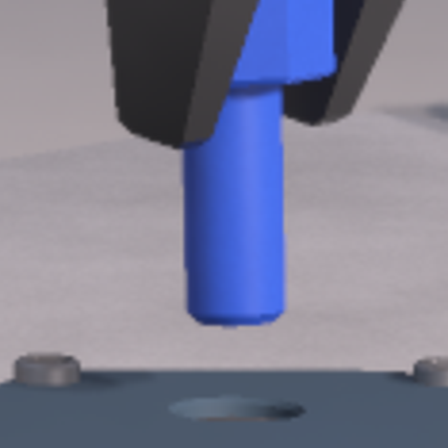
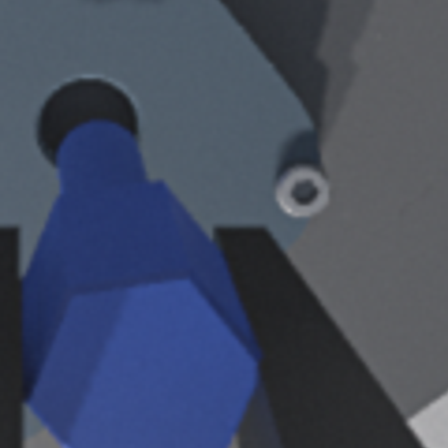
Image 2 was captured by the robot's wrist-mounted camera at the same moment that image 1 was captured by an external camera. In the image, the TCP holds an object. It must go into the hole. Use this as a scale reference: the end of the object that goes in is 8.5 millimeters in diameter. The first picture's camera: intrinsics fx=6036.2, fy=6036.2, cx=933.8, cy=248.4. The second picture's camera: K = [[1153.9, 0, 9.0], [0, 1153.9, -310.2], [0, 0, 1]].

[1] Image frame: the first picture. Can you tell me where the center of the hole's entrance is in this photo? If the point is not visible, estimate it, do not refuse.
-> (236, 409)
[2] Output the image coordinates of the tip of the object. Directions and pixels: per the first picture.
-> (236, 321)
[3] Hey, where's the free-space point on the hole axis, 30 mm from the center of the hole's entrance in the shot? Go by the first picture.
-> (244, 59)
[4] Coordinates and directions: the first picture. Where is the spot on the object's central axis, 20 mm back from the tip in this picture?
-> (230, 87)
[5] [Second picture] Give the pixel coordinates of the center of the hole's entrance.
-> (88, 127)
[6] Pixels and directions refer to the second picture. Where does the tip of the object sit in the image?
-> (98, 158)
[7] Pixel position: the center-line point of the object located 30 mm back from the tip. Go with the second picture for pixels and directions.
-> (135, 342)
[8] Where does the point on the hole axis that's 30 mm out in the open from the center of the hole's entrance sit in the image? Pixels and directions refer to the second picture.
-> (114, 308)
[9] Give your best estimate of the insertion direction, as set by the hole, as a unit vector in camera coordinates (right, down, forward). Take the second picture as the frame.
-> [0.00, -0.11, 0.99]
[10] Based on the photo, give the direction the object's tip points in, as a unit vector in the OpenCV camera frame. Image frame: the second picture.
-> [-0.02, -0.05, 1.00]
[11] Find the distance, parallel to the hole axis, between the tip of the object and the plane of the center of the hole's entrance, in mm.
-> 7.4 mm
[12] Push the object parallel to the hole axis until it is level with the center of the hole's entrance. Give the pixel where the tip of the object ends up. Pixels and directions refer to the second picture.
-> (93, 122)
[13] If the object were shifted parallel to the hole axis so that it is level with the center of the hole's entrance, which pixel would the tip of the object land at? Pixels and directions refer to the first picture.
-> (234, 407)
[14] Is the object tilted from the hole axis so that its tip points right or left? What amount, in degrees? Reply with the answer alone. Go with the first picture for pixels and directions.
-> right, 2 degrees
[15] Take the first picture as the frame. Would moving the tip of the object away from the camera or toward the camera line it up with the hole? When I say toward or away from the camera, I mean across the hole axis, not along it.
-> toward
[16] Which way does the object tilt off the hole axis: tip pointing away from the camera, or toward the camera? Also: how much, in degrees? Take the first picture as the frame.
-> toward, 3 degrees
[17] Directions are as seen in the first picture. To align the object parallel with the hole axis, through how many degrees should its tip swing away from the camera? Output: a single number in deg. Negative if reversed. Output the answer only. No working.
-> 3
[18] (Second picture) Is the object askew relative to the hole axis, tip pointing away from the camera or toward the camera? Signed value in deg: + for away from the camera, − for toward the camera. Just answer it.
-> 3
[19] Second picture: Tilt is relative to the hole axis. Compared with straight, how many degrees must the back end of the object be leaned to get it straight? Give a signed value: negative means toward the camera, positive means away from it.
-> +3°
